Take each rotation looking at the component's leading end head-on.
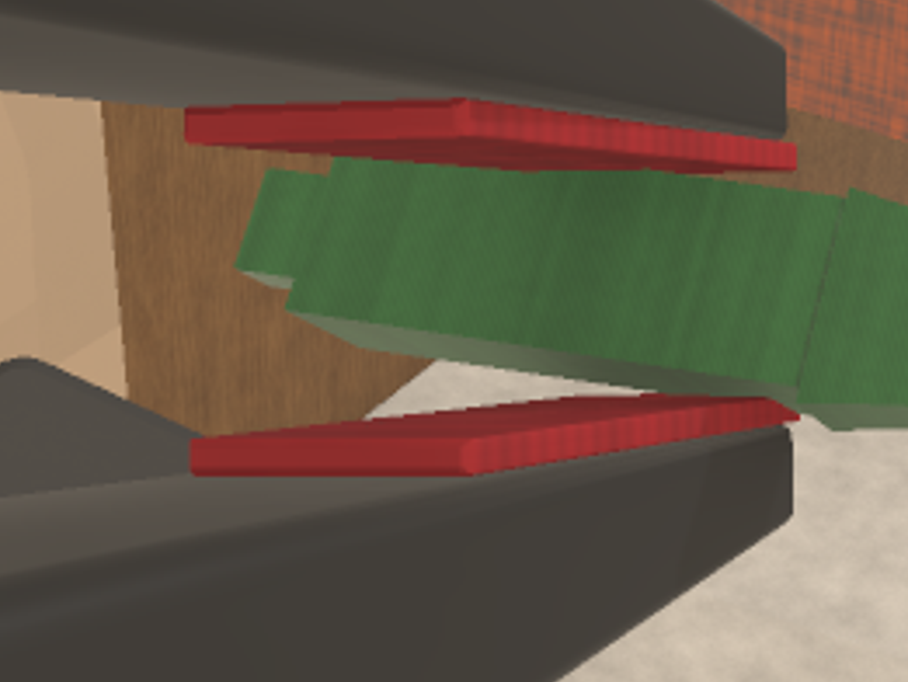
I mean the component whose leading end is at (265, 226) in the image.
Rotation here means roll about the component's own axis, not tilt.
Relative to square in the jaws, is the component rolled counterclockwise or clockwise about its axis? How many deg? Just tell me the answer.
counterclockwise, 17°

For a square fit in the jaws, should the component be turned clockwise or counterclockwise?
clockwise
